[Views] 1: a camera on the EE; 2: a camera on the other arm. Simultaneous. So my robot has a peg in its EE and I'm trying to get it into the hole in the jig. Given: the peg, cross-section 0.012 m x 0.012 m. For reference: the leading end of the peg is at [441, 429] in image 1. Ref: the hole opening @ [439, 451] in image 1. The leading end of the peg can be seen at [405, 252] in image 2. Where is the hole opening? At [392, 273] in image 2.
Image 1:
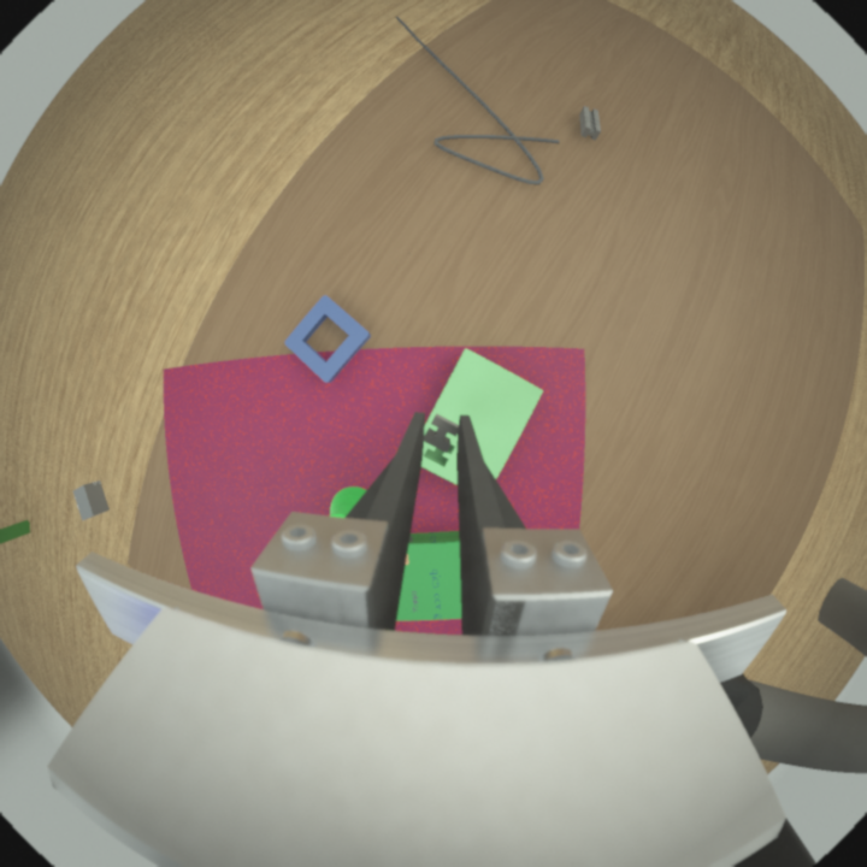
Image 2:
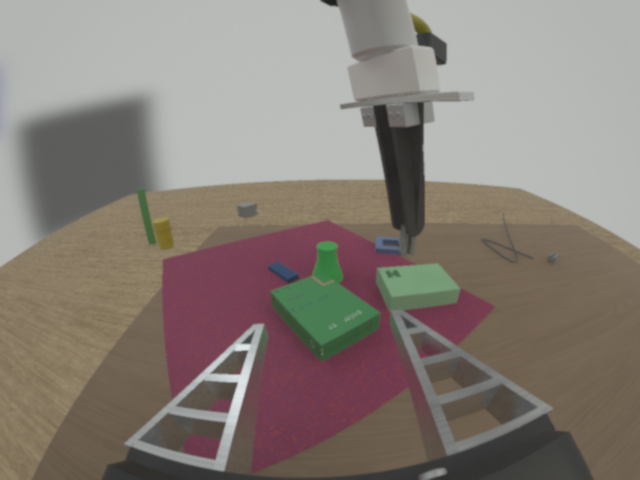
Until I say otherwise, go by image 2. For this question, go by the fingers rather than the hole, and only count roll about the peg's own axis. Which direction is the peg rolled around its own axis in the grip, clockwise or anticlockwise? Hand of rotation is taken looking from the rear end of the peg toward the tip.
clockwise

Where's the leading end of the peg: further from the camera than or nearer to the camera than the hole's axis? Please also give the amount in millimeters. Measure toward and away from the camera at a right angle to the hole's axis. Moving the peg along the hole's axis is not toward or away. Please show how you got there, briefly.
Tip at [405, 252], hole at [392, 273]
Gap along the axis ≈ 19.9 mm
Pushed straight in, it lands at [403, 270]
Its miss has a component of 5.0 px further from the camera
Scale that way ≈ 0.5 px/mm
Offset = 5.0 / 0.5 = 10.0 mm
Answer: further, 10.0 mm

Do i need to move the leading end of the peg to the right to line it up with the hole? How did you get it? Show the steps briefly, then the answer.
Tip at [405, 252], hole at [392, 273]
Gap along the axis ≈ 19.9 mm
Pushed straight in, it lands at [403, 270]
Its miss has a component of 9.9 px to the right
Scale that way ≈ 0.99 px/mm
Offset = 9.9 / 0.99 = 10.0 mm
Answer: no

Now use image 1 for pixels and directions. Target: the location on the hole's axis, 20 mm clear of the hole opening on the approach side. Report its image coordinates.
[439, 457]

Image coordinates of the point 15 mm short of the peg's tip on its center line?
[441, 432]

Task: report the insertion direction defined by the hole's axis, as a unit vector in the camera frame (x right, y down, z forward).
[0.03, -0.09, 1.00]

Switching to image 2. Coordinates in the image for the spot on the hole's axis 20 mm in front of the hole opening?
[395, 255]

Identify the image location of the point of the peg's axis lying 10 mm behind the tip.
[407, 243]

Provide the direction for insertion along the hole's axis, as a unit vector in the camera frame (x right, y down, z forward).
[0.02, 0.92, 0.40]

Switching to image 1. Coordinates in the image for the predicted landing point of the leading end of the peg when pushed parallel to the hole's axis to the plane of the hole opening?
[441, 426]
